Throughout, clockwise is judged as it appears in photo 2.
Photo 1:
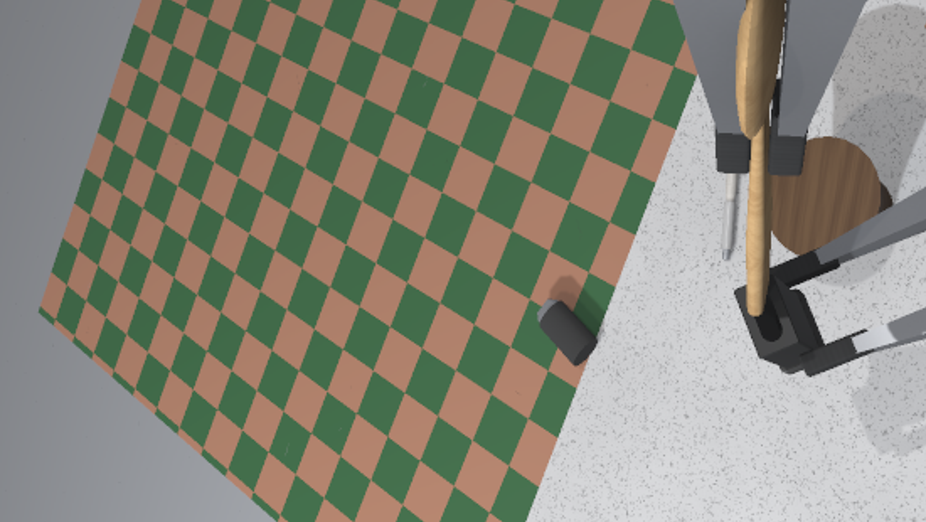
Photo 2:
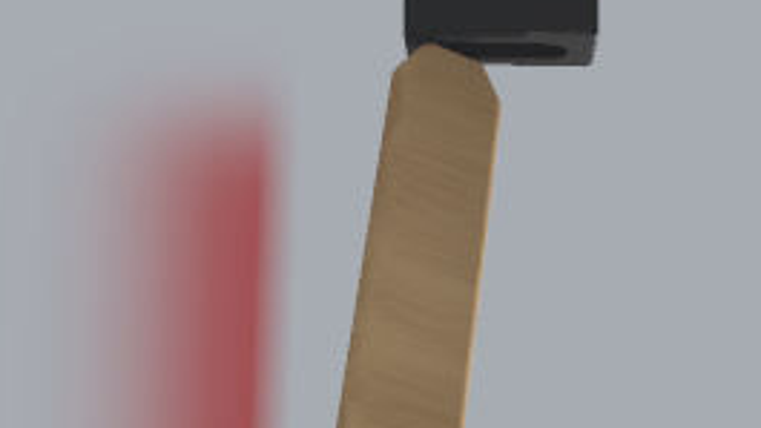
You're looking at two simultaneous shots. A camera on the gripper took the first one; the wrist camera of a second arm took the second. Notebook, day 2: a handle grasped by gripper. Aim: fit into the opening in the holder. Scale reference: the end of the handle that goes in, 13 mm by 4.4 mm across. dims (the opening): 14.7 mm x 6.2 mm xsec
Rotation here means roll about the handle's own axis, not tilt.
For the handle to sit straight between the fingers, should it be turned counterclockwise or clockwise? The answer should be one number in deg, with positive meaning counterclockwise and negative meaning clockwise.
7.5
